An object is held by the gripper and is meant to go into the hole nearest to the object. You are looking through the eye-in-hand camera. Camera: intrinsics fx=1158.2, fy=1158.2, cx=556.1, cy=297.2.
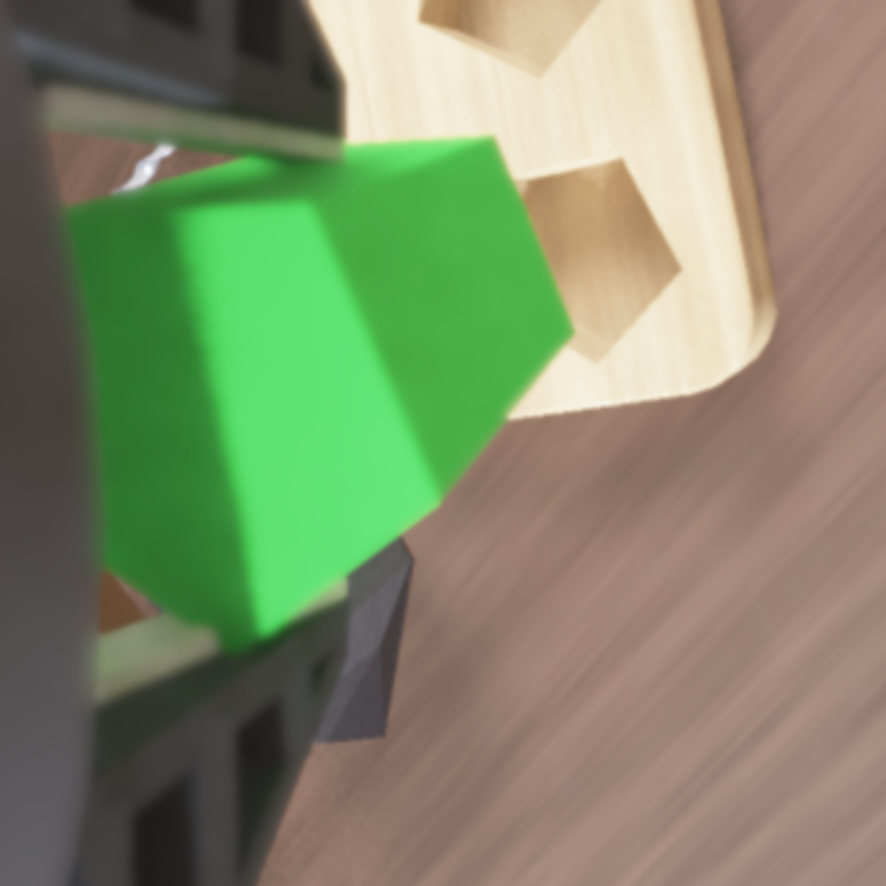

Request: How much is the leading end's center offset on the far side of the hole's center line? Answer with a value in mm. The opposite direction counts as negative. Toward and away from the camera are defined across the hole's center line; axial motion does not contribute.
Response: -11.8
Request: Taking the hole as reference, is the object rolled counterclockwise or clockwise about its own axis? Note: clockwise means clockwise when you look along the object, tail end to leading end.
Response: clockwise
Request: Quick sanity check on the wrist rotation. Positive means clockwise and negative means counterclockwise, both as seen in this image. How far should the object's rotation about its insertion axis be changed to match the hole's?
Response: -10°
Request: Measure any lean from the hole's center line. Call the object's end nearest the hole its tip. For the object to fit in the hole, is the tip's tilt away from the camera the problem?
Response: Yes
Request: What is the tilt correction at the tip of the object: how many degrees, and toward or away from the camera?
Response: 8° toward the camera
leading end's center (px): (409, 282)
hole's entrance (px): (575, 254)
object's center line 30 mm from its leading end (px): (248, 387)
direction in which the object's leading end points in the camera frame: [0.23, -0.24, 0.94]
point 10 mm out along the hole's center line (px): (548, 259)
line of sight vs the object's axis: 25°
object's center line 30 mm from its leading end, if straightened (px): (177, 325)
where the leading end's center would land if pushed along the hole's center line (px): (650, 238)
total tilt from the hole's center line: 12°
